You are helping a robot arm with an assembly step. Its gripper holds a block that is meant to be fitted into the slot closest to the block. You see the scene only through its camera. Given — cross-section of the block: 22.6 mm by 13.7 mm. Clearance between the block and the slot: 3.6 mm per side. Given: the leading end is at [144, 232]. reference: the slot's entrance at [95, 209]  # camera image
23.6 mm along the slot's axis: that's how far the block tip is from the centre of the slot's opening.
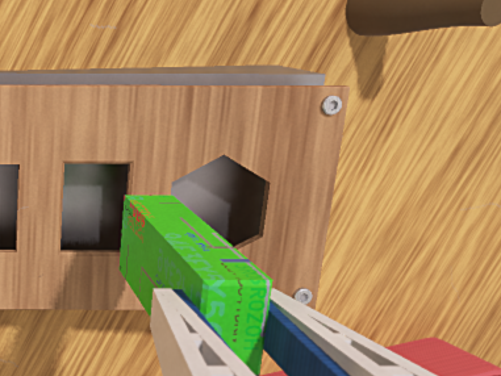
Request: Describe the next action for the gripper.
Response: Shift the block 9.8 mm left. Then slide it straight in.

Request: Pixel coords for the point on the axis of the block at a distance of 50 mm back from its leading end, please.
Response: [201, 296]

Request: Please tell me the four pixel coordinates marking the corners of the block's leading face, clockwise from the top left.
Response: [126, 197], [168, 197], [162, 265], [121, 265]

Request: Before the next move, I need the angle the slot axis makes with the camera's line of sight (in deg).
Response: 19°

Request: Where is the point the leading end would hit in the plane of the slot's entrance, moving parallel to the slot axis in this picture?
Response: [125, 210]

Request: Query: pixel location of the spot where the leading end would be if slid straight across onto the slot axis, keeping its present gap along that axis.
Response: [110, 231]
